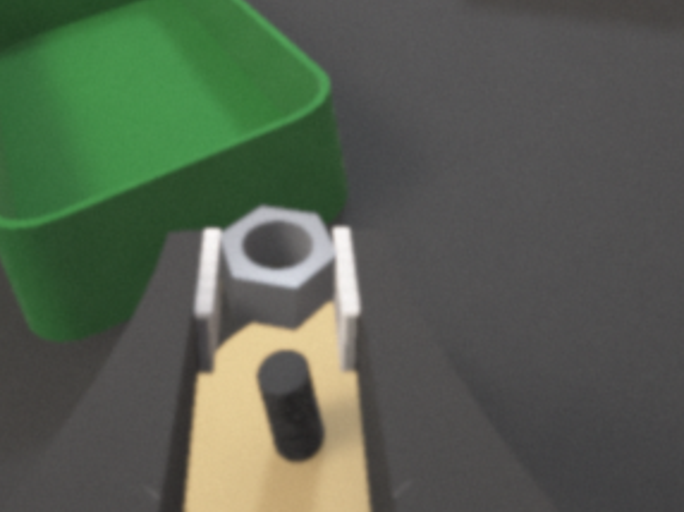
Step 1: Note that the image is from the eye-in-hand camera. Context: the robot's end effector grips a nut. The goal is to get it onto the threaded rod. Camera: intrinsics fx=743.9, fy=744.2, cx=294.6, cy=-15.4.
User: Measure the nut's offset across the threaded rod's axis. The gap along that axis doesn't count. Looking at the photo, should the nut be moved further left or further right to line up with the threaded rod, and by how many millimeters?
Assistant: Further left, 2.5 mm
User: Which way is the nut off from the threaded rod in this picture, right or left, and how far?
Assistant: Right, 2.5 mm
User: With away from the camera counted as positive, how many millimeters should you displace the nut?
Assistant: 6.3 mm
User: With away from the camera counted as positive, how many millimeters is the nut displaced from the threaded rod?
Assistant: -6.3 mm
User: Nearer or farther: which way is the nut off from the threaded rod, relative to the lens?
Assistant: Nearer
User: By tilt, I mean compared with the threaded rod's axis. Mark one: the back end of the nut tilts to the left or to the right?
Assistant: right
